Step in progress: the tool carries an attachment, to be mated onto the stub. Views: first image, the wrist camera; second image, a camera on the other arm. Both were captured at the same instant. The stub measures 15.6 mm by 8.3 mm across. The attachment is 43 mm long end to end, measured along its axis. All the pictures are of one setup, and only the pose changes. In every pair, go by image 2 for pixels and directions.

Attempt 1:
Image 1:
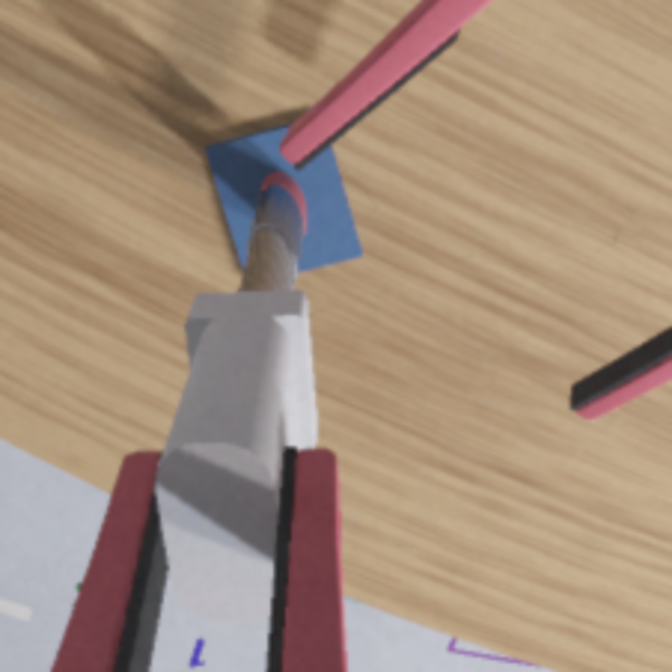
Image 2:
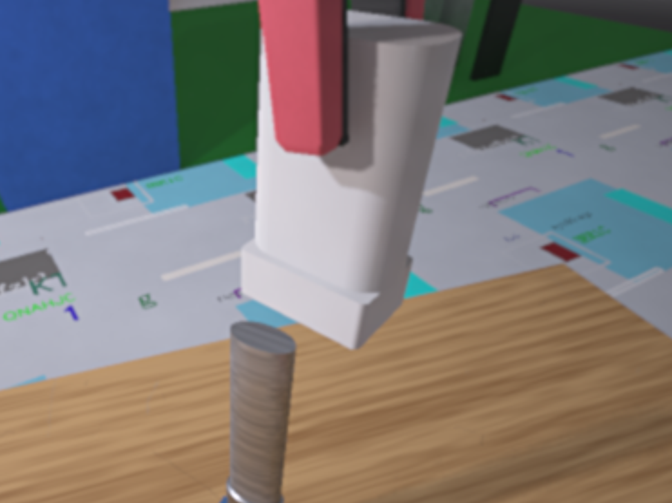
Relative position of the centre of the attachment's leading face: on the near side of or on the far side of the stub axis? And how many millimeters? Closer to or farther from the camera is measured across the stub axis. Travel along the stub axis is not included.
Near side, 13.2 mm
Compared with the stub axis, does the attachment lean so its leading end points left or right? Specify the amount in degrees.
0.0 degrees
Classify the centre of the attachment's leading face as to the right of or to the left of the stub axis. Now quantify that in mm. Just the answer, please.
Right, 10.2 mm
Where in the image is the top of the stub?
(262,336)
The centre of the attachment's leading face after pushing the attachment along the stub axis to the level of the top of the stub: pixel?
(308,386)
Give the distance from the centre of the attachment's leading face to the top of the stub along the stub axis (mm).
22.4 mm

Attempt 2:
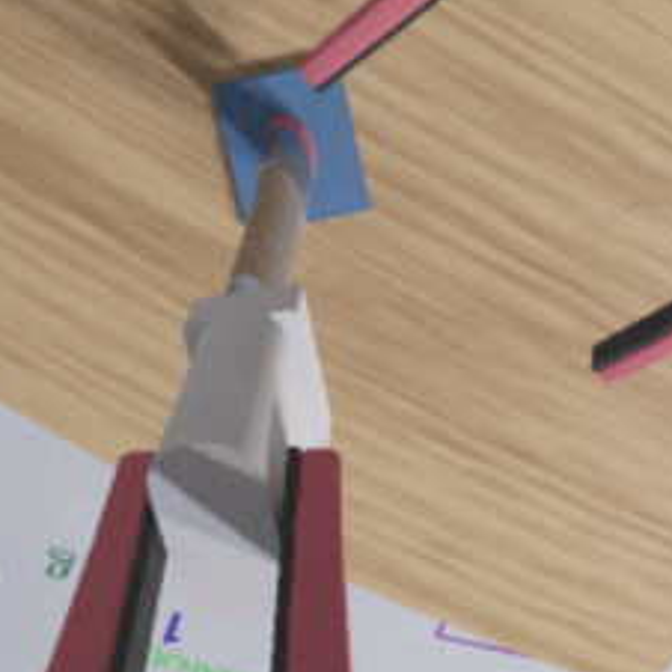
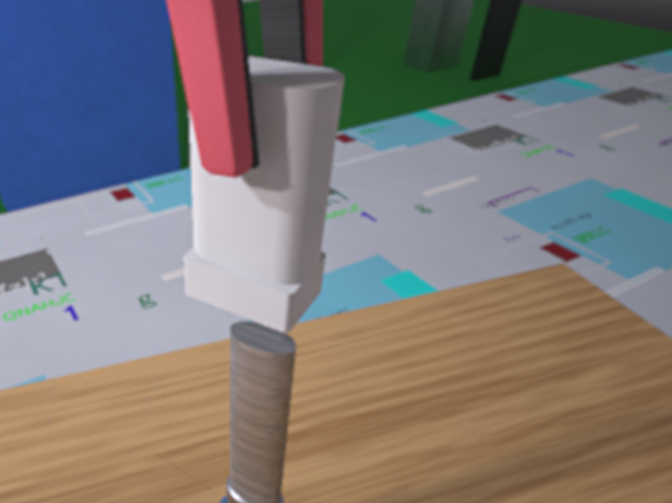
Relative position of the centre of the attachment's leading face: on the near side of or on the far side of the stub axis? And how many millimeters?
Near side, 1.7 mm
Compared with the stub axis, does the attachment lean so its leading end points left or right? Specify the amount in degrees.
Left, 0.5 degrees
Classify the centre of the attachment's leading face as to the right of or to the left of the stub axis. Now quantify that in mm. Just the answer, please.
Left, 2.3 mm
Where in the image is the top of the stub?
(262,336)
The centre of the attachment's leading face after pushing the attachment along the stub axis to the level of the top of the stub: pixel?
(251,341)
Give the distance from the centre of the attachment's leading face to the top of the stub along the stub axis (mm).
13.3 mm

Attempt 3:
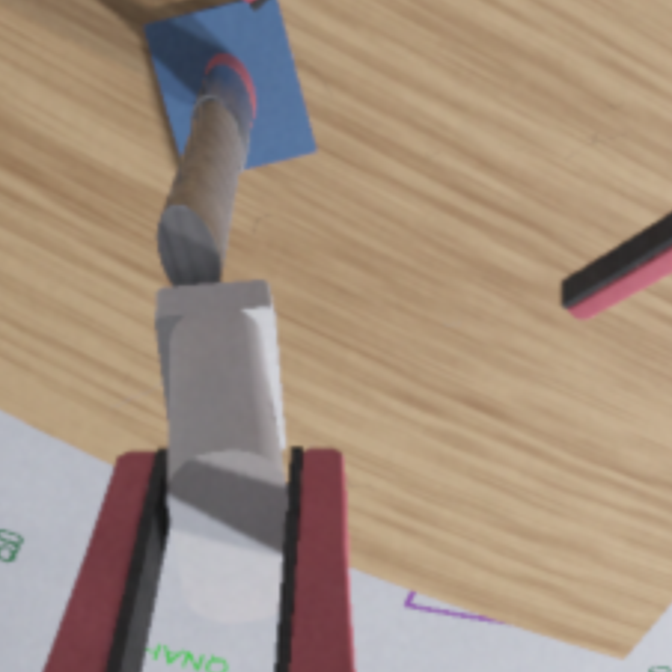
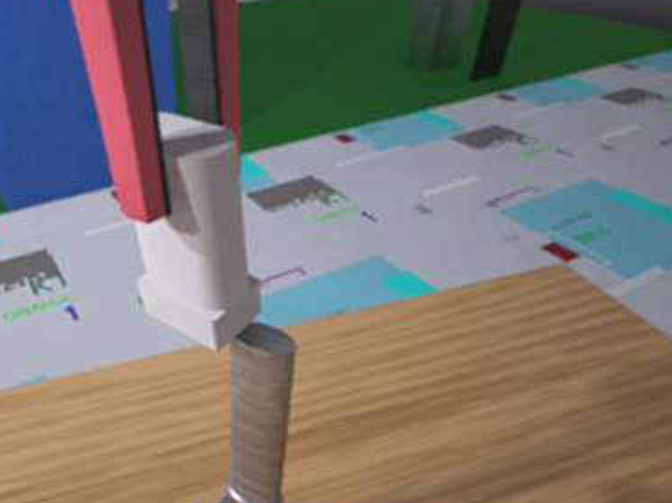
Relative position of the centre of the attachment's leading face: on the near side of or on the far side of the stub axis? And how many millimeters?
Far side, 7.2 mm
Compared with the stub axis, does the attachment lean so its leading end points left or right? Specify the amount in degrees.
Right, 5.0 degrees
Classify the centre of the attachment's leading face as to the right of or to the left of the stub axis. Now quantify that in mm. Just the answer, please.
Left, 13.4 mm
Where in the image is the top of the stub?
(262,336)
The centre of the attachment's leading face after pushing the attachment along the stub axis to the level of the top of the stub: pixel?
(202,315)
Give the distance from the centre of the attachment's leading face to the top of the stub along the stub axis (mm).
1.2 mm
